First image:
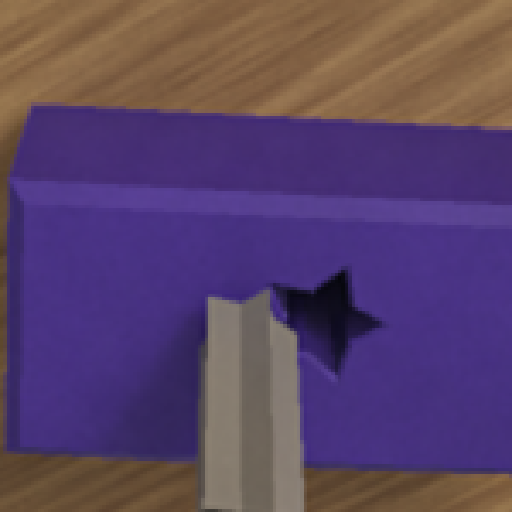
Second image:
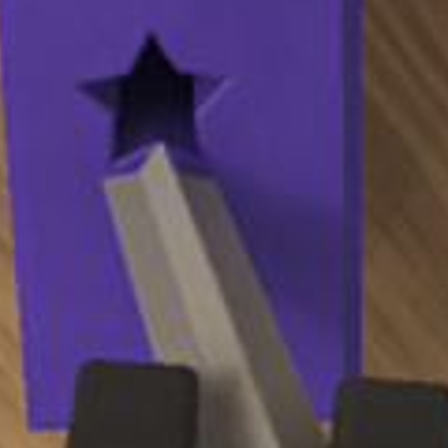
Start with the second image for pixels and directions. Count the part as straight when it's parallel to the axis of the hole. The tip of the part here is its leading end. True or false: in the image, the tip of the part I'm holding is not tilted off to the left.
False
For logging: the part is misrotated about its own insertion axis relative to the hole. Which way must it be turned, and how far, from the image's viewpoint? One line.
counterclockwise 5 degrees
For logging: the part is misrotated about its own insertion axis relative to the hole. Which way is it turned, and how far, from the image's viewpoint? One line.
clockwise 5 degrees
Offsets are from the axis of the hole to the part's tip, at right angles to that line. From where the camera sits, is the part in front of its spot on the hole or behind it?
behind
